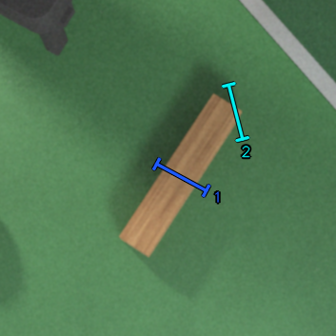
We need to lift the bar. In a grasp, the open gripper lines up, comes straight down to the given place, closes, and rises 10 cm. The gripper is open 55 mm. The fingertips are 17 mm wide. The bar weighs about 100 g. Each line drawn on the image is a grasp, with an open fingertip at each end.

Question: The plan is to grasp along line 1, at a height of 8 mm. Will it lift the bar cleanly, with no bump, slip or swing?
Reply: Yes
